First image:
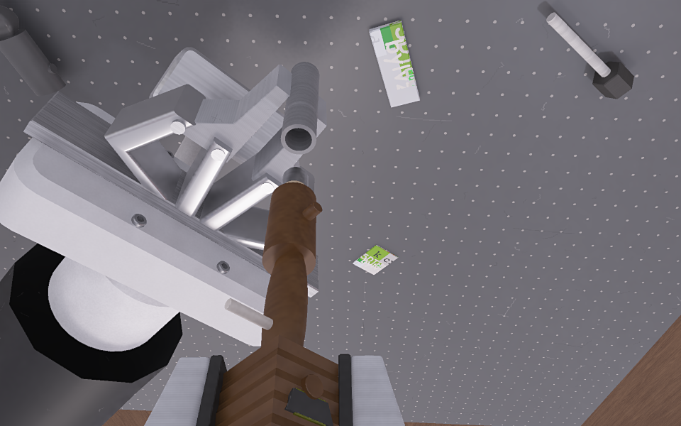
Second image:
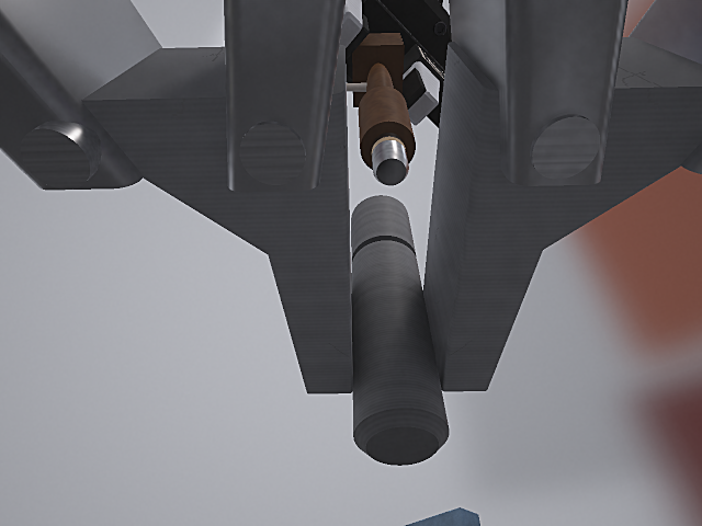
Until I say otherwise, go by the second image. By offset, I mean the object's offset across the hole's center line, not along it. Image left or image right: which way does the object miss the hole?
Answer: Image right
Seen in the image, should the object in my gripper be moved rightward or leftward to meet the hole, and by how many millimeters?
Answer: Leftward, 3.2 mm
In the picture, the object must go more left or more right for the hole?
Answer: More left
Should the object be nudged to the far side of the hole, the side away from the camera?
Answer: Yes
